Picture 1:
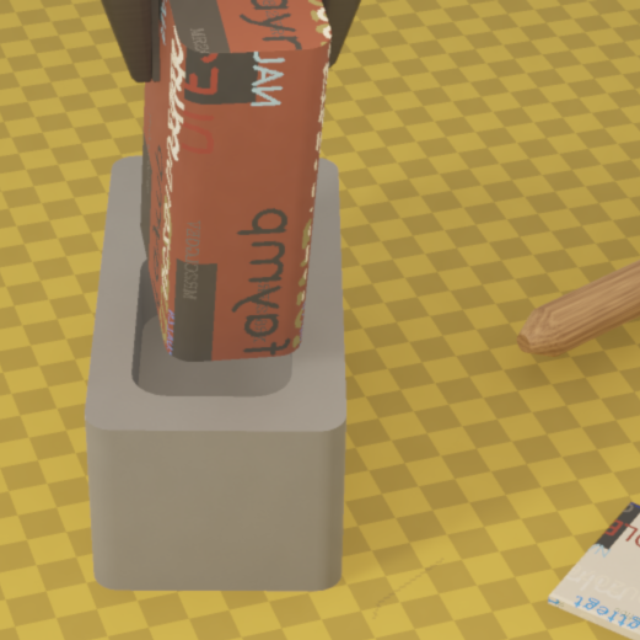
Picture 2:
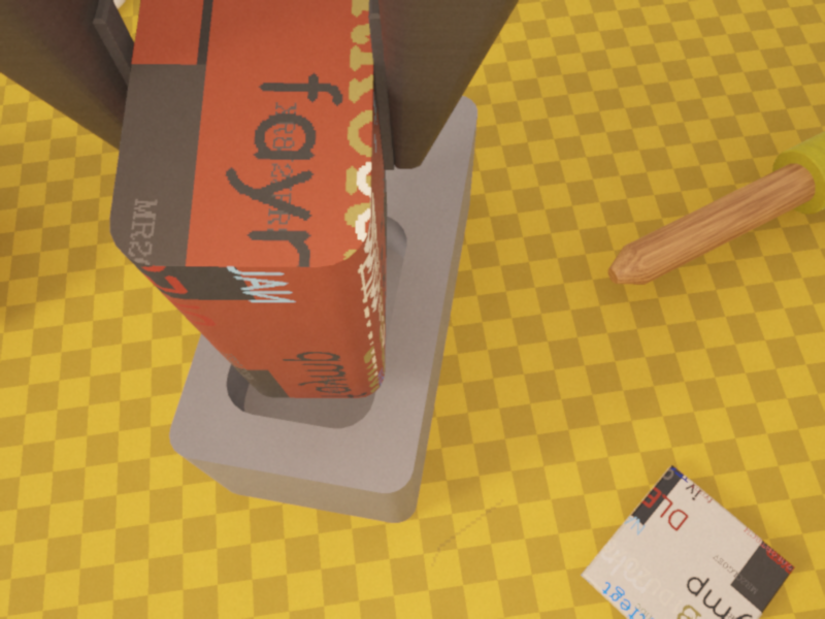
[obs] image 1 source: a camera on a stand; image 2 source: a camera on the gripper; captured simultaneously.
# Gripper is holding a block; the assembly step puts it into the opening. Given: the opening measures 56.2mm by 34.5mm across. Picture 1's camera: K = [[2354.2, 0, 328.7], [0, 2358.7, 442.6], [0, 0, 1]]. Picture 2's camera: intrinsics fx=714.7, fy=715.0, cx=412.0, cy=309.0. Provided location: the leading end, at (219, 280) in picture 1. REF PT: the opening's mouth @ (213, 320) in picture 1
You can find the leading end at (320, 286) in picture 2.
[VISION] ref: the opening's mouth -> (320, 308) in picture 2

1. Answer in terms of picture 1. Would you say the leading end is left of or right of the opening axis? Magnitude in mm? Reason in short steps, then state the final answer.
Leading end at (219, 280), opening at (213, 320)
Gap along the axis ≈ 9.6 mm
Pushed straight in, it lands at (219, 316)
Its miss has a component of 5.6 px right
Scale that way ≈ 4.51 px/mm
Offset = 5.6 / 4.51 = 1.2 mm
Final answer: 1.2 mm right
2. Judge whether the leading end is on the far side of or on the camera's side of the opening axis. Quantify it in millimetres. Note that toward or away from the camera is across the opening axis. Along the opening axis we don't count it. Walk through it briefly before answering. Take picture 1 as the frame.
Picture 1: leading end at (219, 280), opening at (213, 320)
Picture 2: leading end at (320, 286), opening at (320, 308)
Let g be the gap along the axis, d the offset away from picture 1's camera, and s the offset to the right in picture 1
s ≈ 1.2 mm
In picture 1 it looks 8.6 mm out along the axis: 0.82 g + 0.58 d = 8.6
In picture 2 it looks 4.8 mm out along the axis: 0.44 g + 0.79 d - 0.43 s = 4.8
Solving: g = 9.5 mm, d = 1.5 mm
Final answer: 1.5 mm to the far side
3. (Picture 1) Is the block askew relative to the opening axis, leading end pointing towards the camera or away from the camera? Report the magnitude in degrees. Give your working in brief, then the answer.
If it were straight, the block would be seen about 56° from end-on
It's seen about 49° from end-on
Its top leans 56 - 49 = 7° towards the camera, so its leading end points away from the camera
Final answer: 7° away
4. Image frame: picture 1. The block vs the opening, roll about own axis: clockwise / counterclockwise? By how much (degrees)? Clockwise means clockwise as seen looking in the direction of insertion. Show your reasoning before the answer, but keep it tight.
Across its leading end, its midline runs from (152, 284) to (285, 276)
Matched to the opening, that would run from (151, 276) to (286, 284)
So it's rolled about 10° counterclockwise
Final answer: 10° counterclockwise
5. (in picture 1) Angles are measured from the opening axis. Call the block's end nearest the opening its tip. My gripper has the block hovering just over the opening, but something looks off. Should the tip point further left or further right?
Further right.
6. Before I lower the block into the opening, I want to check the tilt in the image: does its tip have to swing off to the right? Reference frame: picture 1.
Yes
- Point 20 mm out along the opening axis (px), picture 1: (212, 244)
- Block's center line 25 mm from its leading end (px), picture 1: (224, 190)
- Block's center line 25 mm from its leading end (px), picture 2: (307, 243)
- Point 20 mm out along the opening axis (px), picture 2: (307, 269)
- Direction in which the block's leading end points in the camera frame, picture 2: [-0.02, 0.30, 0.95]
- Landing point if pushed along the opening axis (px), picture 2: (326, 304)
